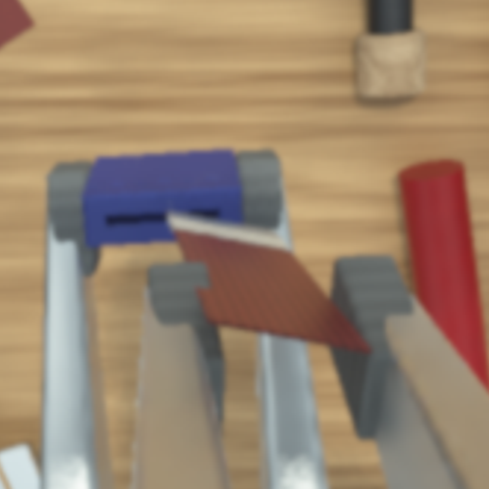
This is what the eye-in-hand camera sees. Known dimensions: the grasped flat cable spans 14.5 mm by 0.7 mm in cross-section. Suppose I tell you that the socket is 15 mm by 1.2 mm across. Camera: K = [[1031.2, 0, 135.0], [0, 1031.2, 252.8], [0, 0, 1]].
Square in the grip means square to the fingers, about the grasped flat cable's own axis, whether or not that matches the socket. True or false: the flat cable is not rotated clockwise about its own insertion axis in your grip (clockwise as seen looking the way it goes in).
False

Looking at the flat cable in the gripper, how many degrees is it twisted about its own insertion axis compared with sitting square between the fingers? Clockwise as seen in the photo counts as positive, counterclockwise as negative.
14°

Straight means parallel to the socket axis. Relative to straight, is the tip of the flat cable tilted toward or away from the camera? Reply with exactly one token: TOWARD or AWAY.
AWAY

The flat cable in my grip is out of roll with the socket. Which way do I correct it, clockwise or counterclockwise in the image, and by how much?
Counterclockwise, by 16°.

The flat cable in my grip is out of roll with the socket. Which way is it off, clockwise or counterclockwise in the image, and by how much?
Clockwise, by 16°.

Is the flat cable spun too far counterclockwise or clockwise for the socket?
Clockwise

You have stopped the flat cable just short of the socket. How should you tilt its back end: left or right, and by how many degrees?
Left, 6°

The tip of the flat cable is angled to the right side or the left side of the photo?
It is angled to the left side.

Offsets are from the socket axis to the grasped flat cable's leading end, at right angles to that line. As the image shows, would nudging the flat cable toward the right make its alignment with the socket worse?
Yes
